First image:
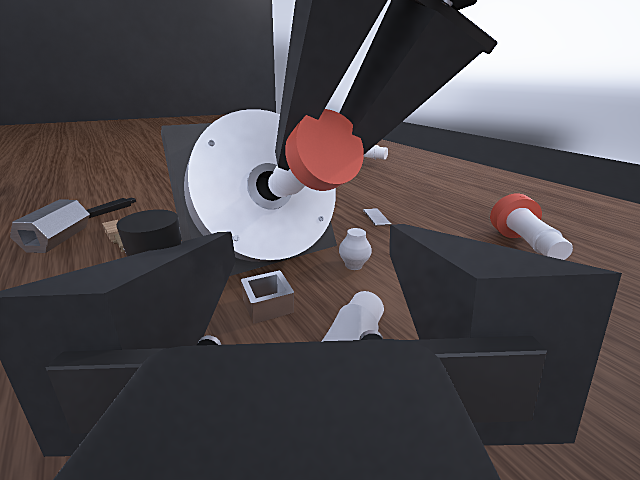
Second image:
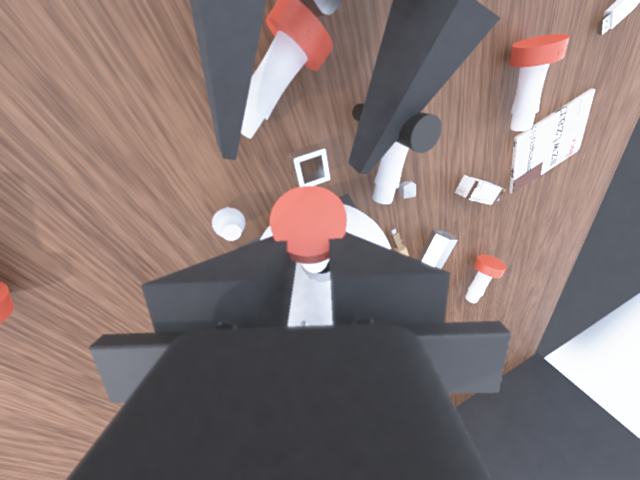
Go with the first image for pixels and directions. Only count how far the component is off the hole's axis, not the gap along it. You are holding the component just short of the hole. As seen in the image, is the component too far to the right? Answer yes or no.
Yes

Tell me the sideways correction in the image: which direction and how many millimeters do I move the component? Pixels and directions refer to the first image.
Left, 5.4 mm

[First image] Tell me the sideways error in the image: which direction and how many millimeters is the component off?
Right, 5.4 mm
